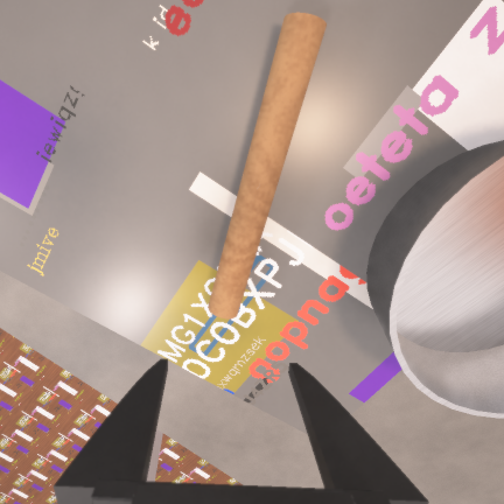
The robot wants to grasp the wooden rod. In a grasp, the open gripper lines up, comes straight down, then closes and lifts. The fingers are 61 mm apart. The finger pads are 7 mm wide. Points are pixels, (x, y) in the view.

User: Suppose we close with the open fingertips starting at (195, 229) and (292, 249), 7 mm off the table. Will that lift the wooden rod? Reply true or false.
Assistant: true
